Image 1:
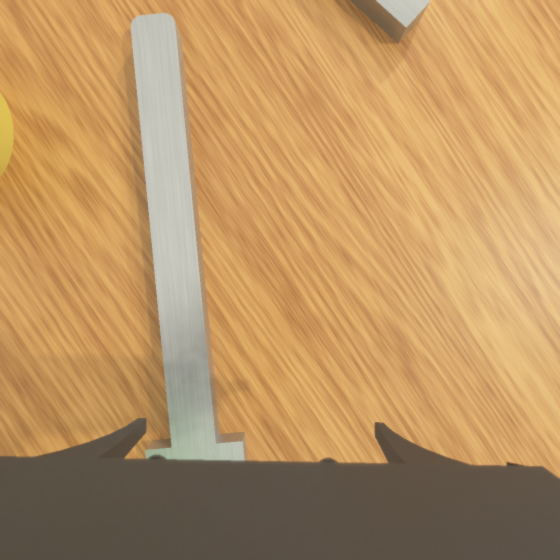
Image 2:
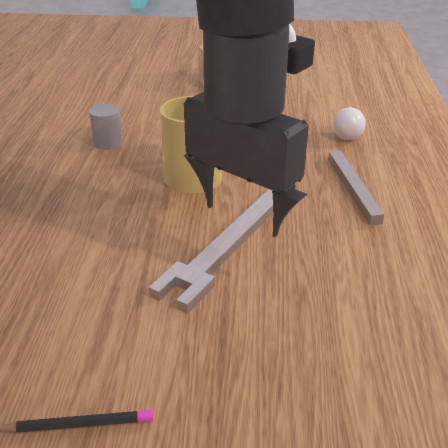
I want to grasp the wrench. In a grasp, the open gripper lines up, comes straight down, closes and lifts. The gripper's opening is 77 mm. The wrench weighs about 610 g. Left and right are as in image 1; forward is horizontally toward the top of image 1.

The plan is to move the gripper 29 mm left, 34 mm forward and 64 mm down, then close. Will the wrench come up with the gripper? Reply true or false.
true

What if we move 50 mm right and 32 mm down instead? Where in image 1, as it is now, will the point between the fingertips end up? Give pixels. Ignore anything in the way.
(385, 400)

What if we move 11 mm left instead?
(228, 426)

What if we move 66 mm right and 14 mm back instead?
(458, 468)

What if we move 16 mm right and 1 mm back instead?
(306, 429)
